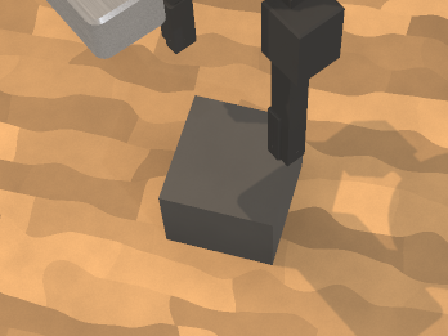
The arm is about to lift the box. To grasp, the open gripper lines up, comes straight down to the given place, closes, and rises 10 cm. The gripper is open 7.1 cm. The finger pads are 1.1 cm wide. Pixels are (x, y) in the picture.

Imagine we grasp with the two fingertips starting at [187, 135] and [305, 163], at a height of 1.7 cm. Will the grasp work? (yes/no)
yes
